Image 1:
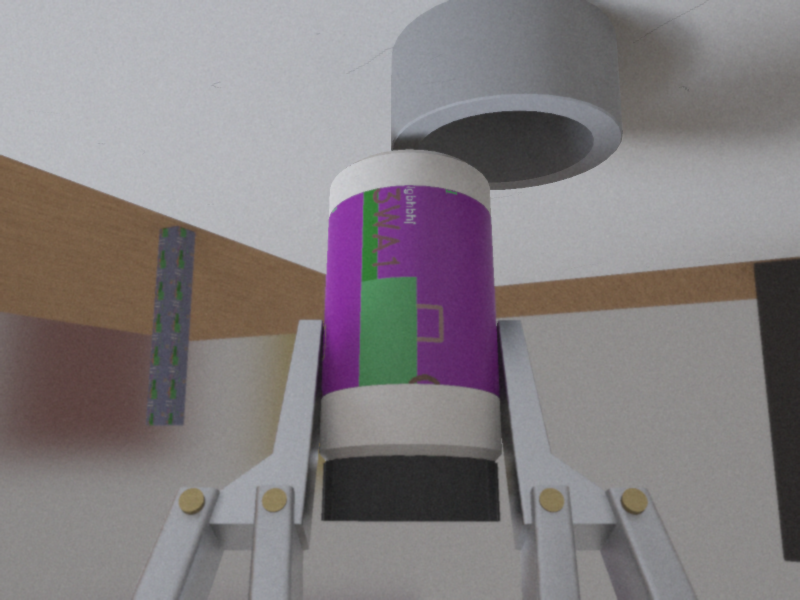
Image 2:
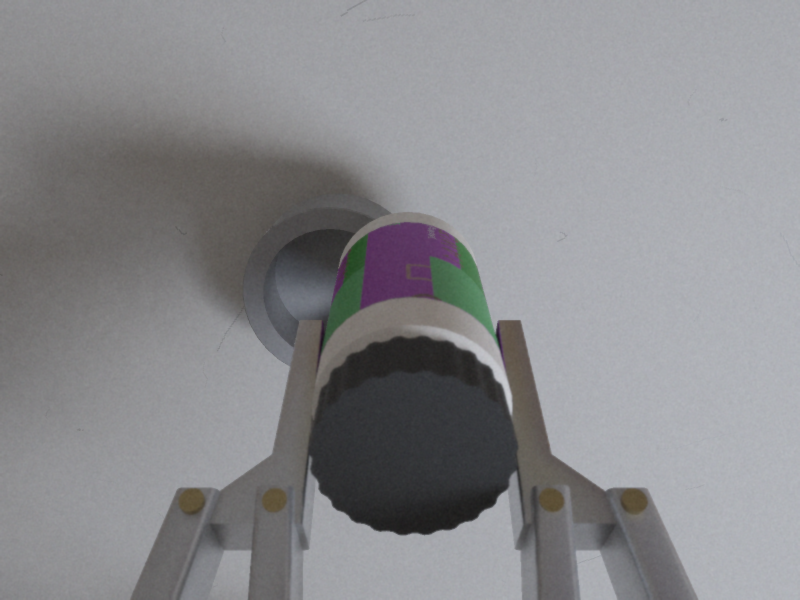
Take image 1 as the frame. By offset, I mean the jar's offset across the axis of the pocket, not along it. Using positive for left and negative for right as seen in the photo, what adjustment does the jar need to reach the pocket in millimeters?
-23.4 mm
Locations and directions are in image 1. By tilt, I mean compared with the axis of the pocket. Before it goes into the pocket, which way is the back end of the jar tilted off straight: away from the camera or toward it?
The back end is tilted 8° toward the camera.
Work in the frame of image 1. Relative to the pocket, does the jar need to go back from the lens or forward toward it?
Forward toward the lens, 6.5 mm.
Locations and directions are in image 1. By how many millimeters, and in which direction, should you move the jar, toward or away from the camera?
6.5 mm toward the camera
